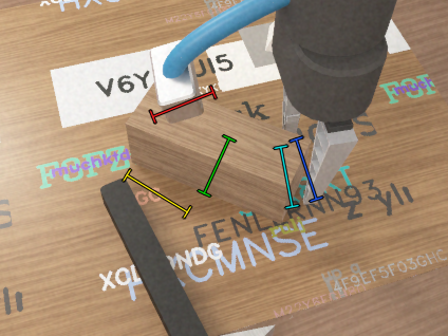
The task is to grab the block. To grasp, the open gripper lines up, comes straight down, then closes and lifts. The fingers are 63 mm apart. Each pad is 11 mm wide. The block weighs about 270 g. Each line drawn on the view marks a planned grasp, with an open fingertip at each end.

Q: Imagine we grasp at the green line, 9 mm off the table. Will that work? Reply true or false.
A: true
